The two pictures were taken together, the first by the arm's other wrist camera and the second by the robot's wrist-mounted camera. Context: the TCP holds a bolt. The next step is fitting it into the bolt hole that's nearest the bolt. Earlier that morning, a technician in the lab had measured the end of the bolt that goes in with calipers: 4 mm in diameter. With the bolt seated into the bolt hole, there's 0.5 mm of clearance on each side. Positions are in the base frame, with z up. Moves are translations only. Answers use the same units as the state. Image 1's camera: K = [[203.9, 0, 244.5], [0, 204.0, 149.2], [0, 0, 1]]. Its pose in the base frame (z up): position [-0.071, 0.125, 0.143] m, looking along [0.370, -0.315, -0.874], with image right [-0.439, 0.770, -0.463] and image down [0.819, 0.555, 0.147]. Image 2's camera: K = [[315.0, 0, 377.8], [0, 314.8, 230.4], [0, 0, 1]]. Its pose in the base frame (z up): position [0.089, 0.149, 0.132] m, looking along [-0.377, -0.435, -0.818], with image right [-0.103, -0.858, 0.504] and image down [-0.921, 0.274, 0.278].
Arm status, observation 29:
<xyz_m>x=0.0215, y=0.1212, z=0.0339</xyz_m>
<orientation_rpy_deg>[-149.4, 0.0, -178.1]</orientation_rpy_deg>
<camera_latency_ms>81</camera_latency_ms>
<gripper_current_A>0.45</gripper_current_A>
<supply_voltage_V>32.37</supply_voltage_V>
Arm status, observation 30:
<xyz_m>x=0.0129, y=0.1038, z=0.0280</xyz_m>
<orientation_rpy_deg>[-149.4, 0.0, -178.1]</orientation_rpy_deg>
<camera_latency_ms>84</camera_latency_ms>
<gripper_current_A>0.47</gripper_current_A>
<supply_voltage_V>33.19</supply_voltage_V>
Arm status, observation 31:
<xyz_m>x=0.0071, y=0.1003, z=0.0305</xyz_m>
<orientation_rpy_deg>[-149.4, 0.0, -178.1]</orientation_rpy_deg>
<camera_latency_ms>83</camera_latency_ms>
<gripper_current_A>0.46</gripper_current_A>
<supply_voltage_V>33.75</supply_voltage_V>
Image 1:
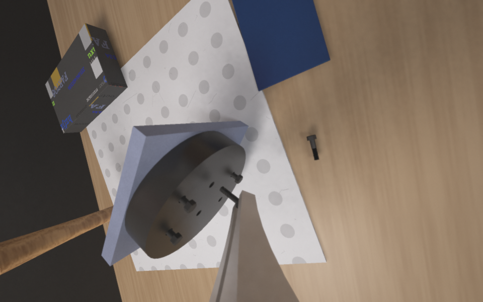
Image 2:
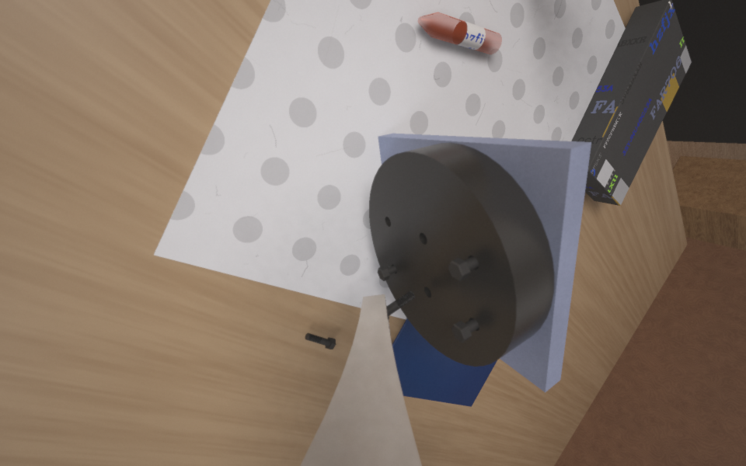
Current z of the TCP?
0.0305

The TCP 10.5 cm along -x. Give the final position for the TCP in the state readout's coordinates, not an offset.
x=-0.0979, y=0.1003, z=0.0305

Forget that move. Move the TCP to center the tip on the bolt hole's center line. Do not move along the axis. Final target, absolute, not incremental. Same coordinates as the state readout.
x=0.0072, y=0.1003, z=0.0338
